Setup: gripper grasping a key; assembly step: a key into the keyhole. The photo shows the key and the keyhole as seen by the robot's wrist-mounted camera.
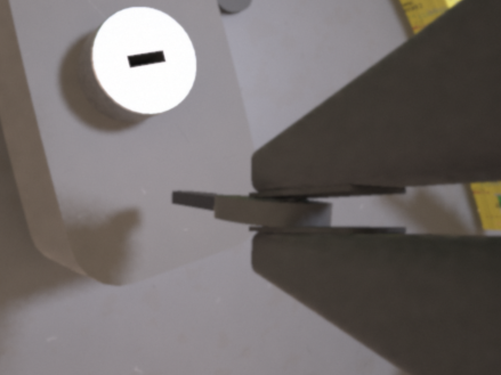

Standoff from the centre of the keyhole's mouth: 2.8 mm
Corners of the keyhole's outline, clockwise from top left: [125, 55], [163, 49], [167, 62], [129, 69]
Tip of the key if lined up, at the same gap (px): [151, 55]
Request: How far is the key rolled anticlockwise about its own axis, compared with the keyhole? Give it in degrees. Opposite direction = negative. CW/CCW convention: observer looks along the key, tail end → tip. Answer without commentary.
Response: -16
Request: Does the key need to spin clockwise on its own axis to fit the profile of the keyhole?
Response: No
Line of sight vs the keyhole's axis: 28°
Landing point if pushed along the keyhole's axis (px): [177, 196]
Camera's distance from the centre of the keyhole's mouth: 11.5 cm
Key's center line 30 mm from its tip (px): [271, 209]
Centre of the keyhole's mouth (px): [146, 58]
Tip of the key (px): [183, 196]
